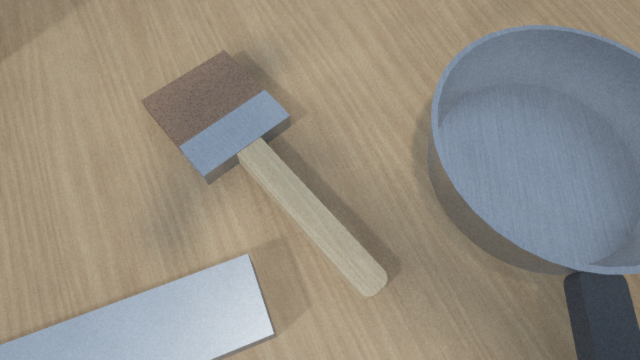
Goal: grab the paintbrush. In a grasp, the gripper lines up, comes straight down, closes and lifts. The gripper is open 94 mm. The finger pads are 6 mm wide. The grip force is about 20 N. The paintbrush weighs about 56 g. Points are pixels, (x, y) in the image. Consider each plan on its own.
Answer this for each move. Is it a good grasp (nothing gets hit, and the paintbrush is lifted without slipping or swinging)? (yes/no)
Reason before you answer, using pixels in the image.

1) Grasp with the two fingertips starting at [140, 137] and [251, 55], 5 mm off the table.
Way in: clear.
The fingers overlap it by 7 mm from their tips.
Width at the pads: 65 mm
Once gripped, the pads press on it about 5° from head-on.
Weight: about 56 g
Center of mass: [246, 146], 53 mm horizontally from the middle of where it's gripped
The pads can hold that.
Answer: yes

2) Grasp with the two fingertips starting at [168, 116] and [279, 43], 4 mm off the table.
Way in: a finger hits the paintbrush at [161, 114].
Answer: no

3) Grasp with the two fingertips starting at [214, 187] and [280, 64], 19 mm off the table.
Way in: clear.
Between the pads: nothing. They close 6 mm short of it.
Answer: no

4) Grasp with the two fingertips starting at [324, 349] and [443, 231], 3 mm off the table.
Way in: a finger hits the pan at [469, 198].
Answer: no

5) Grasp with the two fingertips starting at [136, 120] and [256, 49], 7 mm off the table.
Way in: clear.
The fingers overlap it by 5 mm from their tips.
Width at the pads: 64 mm
Once gripped, the pads press on it head-on.
Weight: about 56 g
Center of mass: [246, 146], 59 mm horizontally from the middle of where it's gripped
The pads can hold that.
Answer: yes

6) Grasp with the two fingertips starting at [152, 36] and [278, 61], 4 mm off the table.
Way in: clear.
Between the pads: nothing. They close 3 mm to the side of it.
Answer: no
